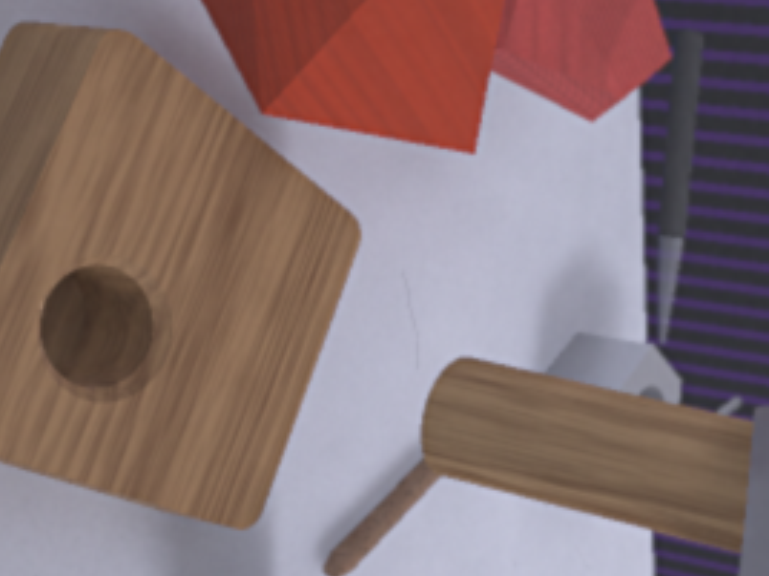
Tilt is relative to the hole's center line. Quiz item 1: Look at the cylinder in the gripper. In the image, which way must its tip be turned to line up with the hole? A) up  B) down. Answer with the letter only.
B

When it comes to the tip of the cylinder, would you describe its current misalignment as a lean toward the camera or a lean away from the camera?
Toward

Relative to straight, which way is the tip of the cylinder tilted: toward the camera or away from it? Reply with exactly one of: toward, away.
toward

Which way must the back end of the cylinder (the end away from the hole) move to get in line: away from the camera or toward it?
Toward it

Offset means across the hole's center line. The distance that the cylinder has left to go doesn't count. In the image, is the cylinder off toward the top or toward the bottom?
Bottom

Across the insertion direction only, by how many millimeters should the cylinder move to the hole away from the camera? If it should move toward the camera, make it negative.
-6.7 mm

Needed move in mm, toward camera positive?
6.7 mm
